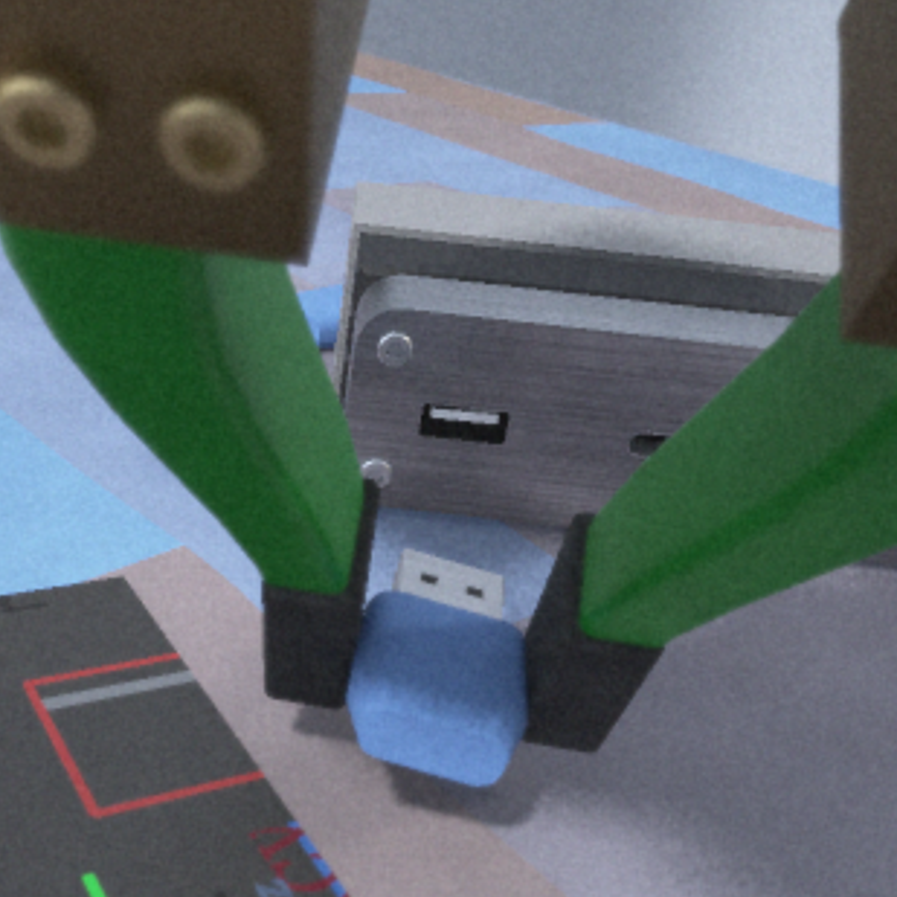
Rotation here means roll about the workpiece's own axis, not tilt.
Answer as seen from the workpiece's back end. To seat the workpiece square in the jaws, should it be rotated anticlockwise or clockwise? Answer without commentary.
Anticlockwise
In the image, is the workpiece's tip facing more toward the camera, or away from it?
Away
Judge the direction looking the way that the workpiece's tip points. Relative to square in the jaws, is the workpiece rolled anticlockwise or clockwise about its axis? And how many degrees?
8° clockwise
